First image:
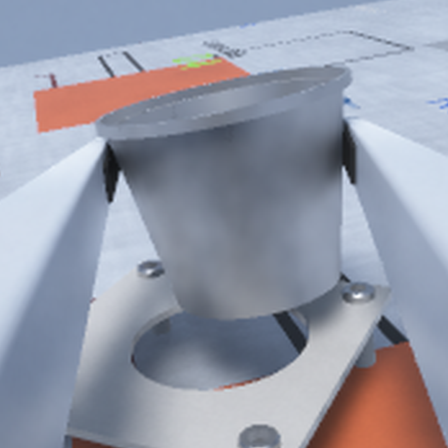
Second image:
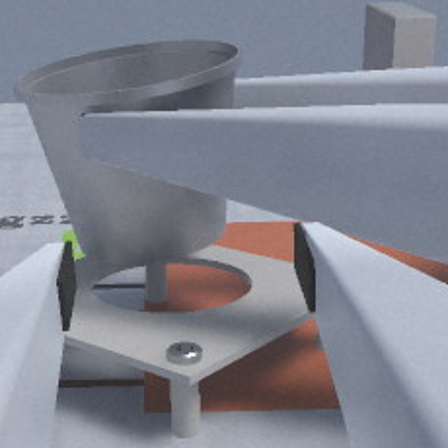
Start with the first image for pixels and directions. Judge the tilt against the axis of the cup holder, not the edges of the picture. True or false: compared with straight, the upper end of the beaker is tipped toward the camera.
False

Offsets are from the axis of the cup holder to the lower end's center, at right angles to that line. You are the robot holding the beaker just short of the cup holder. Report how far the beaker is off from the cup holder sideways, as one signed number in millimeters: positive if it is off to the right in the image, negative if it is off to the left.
+8.7 mm

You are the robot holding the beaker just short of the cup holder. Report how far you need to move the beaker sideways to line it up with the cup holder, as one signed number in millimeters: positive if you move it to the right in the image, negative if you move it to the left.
-8.7 mm

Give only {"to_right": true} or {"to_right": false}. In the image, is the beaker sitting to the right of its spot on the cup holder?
{"to_right": true}

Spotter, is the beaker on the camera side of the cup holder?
No

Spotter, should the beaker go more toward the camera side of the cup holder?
Yes

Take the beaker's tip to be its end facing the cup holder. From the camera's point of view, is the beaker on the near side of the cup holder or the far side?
The far side.

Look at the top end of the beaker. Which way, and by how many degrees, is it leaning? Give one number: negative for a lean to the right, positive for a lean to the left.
+4°

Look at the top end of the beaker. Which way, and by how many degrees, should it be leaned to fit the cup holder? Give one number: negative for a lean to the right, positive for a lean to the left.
-4°

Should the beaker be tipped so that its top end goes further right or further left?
right
